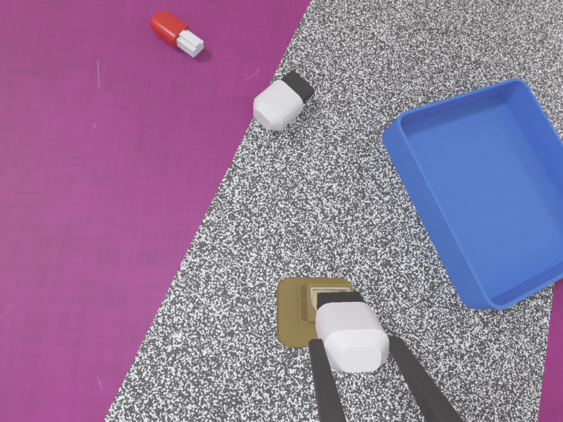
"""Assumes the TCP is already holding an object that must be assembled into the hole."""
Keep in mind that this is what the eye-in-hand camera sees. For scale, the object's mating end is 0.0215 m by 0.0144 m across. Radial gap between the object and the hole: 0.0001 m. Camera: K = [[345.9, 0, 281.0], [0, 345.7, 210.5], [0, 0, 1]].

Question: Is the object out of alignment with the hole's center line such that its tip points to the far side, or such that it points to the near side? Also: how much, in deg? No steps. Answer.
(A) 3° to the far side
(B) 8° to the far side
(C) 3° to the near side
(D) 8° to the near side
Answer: B

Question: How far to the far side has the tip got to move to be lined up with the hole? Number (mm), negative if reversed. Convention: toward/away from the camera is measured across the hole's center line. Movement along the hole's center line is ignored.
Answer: +4

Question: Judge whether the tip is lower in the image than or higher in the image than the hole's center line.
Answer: lower

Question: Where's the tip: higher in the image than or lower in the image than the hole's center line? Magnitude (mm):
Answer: 1 mm lower

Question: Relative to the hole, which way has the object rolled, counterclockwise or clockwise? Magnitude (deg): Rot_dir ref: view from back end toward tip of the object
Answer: 3° counterclockwise

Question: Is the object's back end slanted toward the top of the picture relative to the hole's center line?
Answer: no

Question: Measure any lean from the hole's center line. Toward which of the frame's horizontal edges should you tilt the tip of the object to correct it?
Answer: Toward the bottom edge
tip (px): (337, 304)
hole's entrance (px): (330, 302)
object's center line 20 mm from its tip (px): (346, 326)
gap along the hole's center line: 21 mm
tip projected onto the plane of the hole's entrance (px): (324, 304)
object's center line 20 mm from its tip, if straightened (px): (352, 304)
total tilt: 31°
